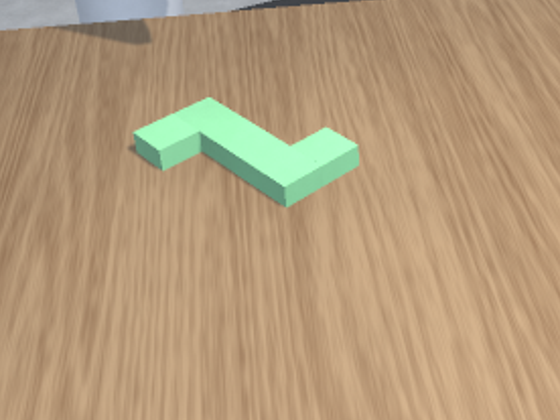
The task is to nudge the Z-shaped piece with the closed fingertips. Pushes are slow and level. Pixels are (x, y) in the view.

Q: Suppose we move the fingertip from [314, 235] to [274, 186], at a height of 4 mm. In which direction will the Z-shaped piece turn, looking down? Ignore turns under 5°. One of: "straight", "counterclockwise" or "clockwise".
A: straight
